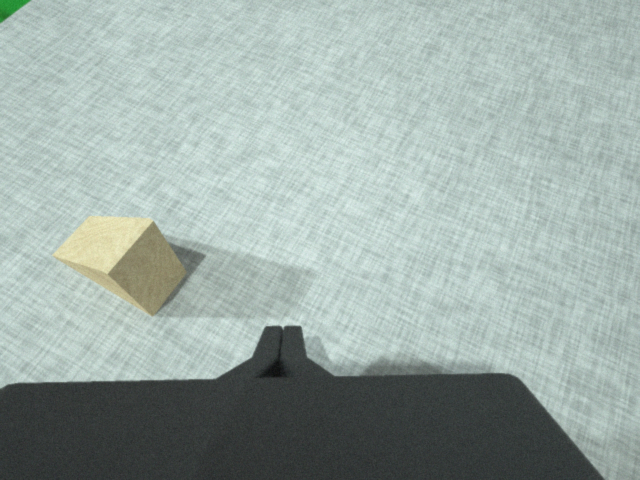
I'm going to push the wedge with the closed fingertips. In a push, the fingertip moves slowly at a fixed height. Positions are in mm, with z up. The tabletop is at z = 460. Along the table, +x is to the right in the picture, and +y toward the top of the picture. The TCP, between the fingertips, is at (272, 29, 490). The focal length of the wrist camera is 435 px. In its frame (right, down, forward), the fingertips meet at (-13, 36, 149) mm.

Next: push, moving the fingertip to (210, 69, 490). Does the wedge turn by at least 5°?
Yes.

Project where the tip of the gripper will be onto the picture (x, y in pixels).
(126, 239)

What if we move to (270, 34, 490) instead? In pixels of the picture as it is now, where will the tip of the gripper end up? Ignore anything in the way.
(277, 330)
